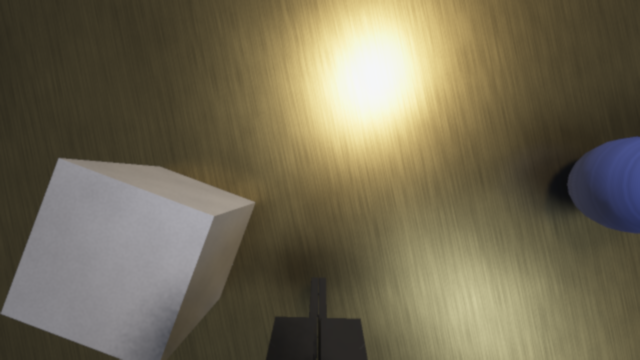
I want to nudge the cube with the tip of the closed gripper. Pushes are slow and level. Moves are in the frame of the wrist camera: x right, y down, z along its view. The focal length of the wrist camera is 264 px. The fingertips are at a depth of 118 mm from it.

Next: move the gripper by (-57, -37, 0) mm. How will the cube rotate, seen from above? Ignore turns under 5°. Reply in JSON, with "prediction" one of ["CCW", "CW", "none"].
{"prediction": "CCW"}
